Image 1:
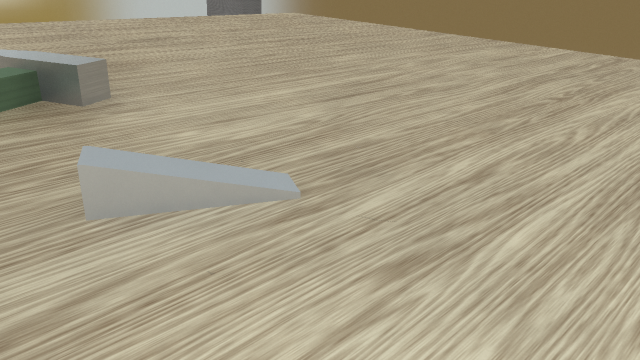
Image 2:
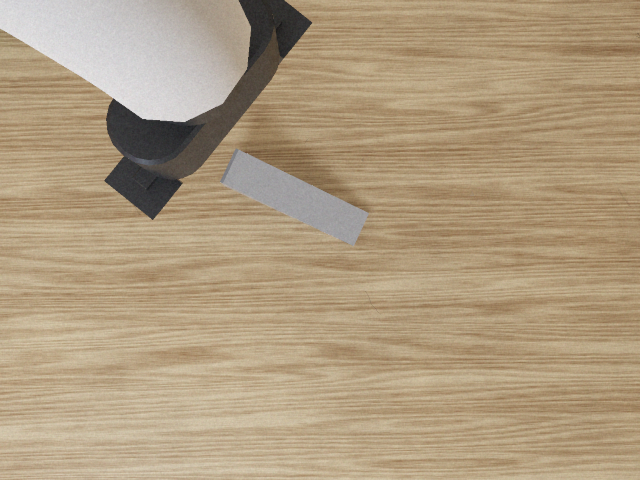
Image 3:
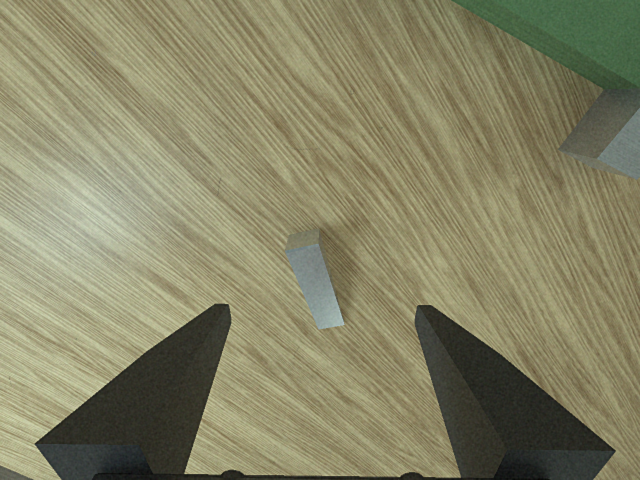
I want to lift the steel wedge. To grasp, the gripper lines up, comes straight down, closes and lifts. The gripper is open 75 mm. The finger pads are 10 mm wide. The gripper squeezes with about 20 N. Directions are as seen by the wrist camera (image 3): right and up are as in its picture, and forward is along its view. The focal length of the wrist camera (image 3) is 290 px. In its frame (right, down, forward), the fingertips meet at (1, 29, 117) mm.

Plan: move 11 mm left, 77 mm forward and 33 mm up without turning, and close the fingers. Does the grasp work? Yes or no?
Yes
